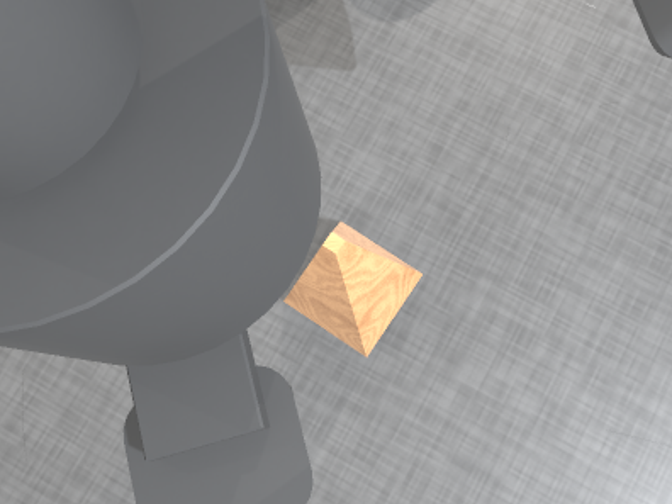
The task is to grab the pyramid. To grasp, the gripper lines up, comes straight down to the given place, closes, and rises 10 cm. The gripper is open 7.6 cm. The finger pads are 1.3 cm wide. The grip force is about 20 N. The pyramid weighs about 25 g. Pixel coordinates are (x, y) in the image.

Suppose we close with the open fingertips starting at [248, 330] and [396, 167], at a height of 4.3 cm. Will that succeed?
Yes
